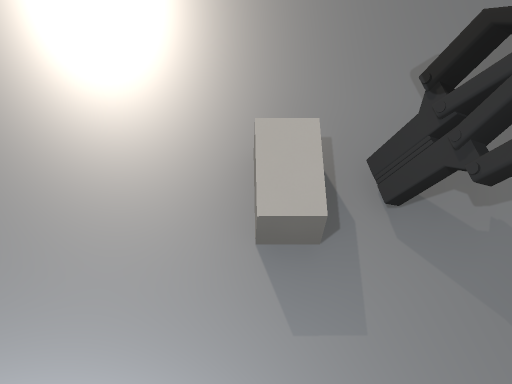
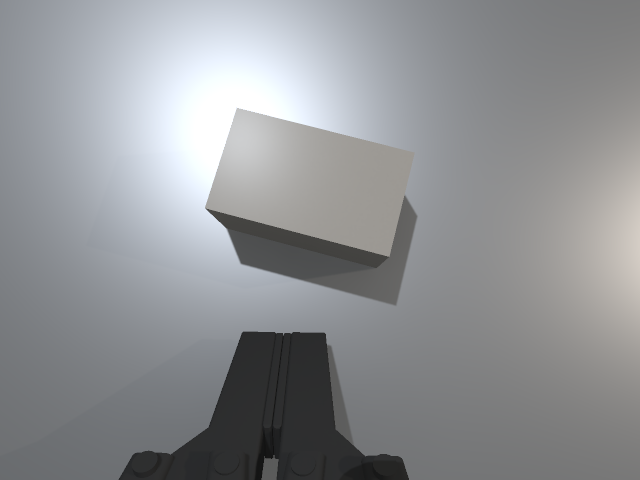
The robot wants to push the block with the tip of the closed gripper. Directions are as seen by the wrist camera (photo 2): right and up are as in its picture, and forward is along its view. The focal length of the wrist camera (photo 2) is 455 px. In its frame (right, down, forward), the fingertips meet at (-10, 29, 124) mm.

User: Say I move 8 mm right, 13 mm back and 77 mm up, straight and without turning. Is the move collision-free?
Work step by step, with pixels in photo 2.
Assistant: Path of the gripper's tip: (284, 347) to (311, 46)
Height above the table: 6 mm to 31 mm
After 24 mm, a finger hits the block at (332, 247).
Answer: No.

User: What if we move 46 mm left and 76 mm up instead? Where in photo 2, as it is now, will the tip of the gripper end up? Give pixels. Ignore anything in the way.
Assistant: (116, 70)
